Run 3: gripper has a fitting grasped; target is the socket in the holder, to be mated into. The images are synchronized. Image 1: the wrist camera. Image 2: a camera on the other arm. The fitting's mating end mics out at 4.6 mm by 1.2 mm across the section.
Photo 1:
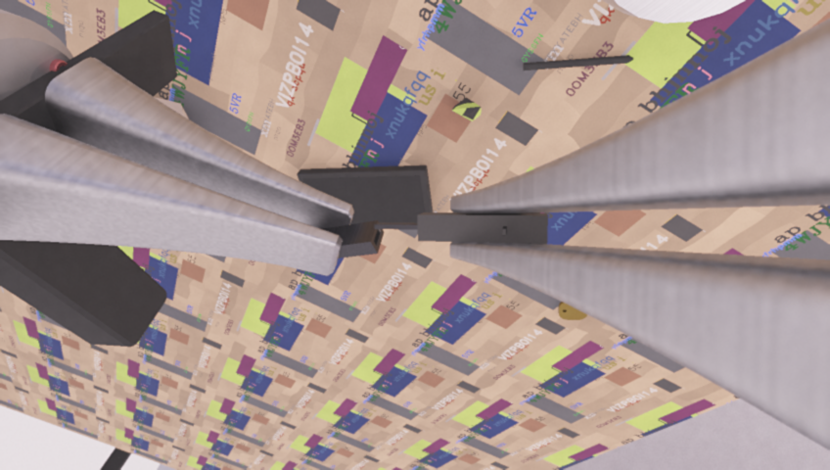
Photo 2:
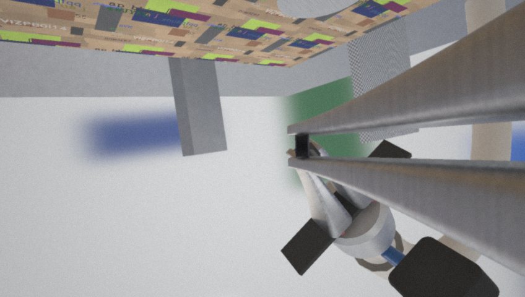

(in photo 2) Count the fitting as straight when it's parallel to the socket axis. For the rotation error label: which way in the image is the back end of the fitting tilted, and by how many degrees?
Left, 11°
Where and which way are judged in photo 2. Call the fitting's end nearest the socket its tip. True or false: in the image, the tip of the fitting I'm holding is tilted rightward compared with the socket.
True
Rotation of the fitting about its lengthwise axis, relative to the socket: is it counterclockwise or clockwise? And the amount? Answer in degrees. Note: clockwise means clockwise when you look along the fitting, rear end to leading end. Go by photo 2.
Clockwise, 39°
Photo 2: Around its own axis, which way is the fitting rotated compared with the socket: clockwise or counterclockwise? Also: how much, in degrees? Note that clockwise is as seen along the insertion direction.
Clockwise, 39°
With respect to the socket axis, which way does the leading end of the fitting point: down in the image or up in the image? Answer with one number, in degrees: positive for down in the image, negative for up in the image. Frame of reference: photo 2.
-1
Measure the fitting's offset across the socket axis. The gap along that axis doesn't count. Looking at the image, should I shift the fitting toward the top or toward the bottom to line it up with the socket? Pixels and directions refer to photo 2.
Shift it toward the top of the image.
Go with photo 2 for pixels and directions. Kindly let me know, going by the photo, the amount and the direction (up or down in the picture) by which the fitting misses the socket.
Down, 3 mm
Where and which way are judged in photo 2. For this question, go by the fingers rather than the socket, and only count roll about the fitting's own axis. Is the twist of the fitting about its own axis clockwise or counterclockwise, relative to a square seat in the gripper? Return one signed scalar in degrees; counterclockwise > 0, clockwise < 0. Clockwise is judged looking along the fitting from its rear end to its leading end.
7
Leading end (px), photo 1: x=377, y=225
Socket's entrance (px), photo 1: x=377, y=236
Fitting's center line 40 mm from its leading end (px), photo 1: x=537, y=228
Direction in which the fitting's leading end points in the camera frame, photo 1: [-0.97, -0.02, 0.25]
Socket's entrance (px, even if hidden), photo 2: x=302, y=146
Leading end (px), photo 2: x=317, y=152
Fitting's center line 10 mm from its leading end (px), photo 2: x=311, y=152
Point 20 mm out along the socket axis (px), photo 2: x=301, y=146
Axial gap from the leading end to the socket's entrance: 0.003 m
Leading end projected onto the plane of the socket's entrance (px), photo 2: x=317, y=152
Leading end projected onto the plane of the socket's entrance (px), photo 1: x=365, y=227
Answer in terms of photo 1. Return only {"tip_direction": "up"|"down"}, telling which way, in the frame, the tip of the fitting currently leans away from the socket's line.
{"tip_direction": "up"}
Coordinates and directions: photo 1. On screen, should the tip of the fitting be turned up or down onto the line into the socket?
down
